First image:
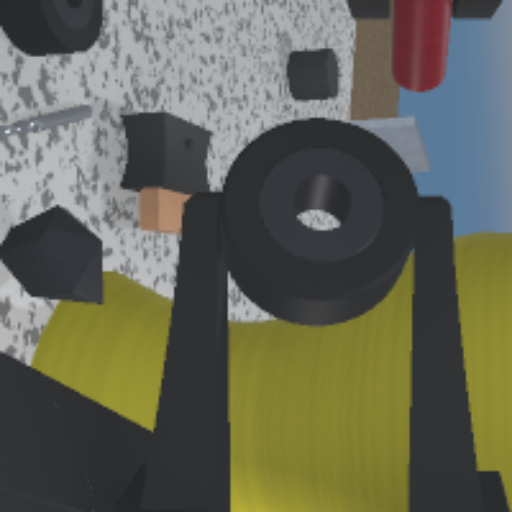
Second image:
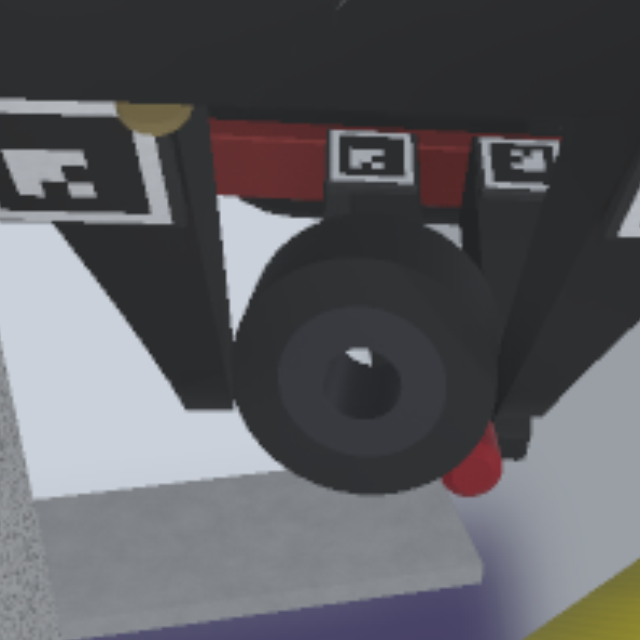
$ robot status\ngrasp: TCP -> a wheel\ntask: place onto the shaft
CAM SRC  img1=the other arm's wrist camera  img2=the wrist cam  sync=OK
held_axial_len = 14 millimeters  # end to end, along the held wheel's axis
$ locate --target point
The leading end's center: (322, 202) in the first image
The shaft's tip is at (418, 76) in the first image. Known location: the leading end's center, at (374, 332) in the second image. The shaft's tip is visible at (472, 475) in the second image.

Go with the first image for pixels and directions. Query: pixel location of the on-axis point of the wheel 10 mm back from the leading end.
(317, 226)

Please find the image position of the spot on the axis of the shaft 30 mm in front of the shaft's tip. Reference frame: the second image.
(497, 596)

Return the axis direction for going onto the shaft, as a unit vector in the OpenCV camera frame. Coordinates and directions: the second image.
[-0.02, -0.58, 0.81]

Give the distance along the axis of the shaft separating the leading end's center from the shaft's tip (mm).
3.7 mm

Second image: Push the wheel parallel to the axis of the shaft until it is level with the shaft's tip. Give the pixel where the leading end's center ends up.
(373, 320)

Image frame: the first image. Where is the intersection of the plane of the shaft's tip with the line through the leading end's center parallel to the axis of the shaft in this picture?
(321, 190)

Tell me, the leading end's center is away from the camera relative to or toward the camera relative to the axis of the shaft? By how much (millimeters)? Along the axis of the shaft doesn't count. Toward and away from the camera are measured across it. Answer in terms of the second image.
toward, 26.7 mm

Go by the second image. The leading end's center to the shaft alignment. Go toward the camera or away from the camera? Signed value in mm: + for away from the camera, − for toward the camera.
26.7

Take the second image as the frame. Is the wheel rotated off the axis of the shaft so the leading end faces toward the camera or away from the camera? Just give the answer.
toward

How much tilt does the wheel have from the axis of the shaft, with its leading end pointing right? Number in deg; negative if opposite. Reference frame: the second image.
9

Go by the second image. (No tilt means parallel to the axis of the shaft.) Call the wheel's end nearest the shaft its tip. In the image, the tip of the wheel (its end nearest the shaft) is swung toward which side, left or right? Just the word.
right

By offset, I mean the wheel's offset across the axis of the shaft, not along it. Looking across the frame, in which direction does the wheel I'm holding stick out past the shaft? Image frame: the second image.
To the left.

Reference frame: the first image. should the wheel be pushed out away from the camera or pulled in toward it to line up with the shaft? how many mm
pushed out away from the camera, 23.3 mm

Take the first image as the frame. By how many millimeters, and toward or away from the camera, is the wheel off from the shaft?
23.3 mm toward the camera.
